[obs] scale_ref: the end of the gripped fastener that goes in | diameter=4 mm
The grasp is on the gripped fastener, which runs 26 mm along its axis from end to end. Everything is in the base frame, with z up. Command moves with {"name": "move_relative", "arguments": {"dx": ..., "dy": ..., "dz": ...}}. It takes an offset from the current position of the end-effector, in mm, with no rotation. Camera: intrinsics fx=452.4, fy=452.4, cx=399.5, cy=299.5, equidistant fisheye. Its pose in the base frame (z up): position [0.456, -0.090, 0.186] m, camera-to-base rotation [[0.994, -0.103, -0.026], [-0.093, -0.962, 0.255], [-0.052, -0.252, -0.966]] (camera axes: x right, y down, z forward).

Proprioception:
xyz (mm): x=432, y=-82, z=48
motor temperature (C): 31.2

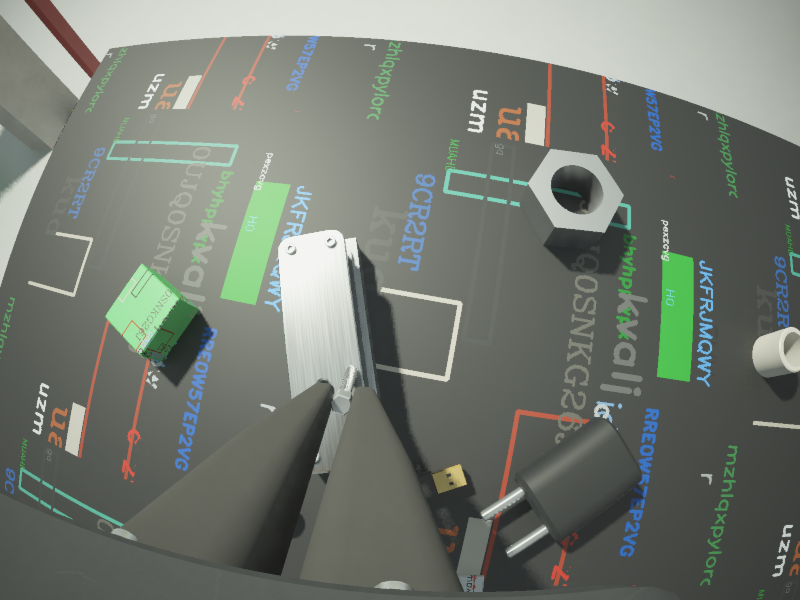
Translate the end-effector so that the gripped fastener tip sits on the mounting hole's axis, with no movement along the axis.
{"name": "move_relative", "arguments": {"dx": -11, "dy": -5, "dz": 0}}
